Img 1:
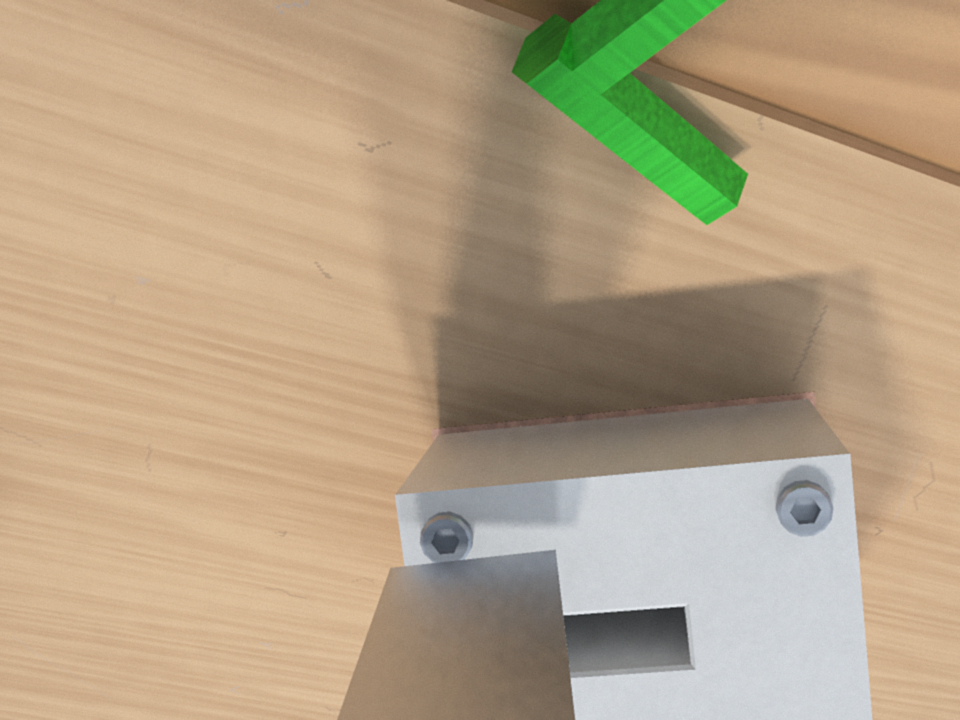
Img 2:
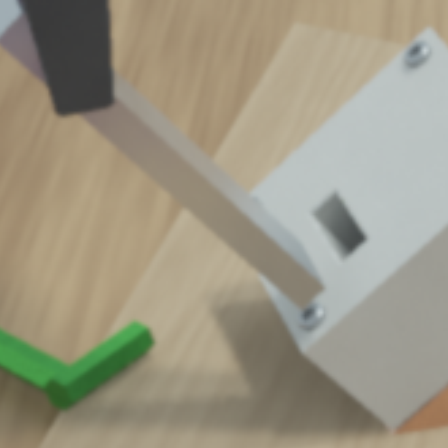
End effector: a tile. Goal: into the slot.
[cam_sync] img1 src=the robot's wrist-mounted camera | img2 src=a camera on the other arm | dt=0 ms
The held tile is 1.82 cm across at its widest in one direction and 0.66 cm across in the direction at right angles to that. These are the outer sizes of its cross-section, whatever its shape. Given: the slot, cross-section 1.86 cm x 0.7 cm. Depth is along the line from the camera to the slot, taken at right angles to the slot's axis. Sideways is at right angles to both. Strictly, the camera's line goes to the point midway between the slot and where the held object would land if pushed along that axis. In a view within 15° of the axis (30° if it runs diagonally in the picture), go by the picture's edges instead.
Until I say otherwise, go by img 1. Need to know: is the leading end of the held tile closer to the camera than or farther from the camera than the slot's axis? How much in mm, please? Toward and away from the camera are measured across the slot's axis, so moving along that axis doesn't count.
5.8 mm closer
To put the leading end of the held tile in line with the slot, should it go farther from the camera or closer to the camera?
farther
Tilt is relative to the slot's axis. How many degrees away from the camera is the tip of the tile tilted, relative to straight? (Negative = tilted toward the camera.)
2.8°
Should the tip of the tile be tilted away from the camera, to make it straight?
No
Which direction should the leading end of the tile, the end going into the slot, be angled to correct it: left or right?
right
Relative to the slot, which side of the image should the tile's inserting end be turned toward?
Right
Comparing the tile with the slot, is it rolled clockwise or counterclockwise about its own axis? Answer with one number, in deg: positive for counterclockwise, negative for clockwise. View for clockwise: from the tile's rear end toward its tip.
0.0
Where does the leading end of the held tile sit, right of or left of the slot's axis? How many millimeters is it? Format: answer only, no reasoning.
15.5 mm left
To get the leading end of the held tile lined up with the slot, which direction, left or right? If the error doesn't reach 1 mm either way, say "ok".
right
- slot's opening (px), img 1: (606, 642)
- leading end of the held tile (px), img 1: (476, 587)
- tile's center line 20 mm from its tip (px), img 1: (469, 651)
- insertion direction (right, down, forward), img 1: [0.12, -0.15, 0.98]
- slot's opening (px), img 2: (337, 225)
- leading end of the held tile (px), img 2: (301, 276)
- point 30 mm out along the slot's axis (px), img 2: (247, 138)
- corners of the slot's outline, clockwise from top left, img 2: (309, 213), (334, 190), (366, 238), (340, 262)
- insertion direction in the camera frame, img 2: [0.58, 0.42, 0.70]
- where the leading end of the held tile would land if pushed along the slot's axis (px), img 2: (322, 294)
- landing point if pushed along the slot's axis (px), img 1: (483, 567)
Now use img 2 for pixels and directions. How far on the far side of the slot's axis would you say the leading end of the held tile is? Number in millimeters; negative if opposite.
-11.2
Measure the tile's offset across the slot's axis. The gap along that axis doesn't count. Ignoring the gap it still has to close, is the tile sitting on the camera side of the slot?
Yes
